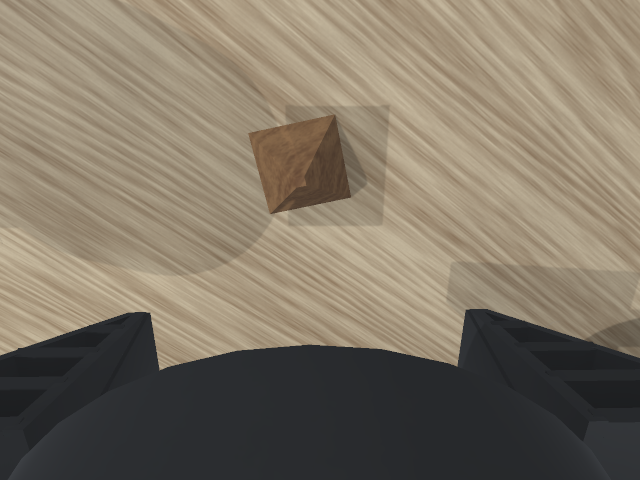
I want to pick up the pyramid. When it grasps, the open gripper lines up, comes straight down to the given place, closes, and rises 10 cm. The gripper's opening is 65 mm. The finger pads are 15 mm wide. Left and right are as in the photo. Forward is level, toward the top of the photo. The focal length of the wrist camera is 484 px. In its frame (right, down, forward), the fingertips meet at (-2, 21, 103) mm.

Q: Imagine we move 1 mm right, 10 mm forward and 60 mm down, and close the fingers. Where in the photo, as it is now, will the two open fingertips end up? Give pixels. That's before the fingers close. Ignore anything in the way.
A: (207, 201) and (411, 200)

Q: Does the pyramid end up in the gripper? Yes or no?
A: No
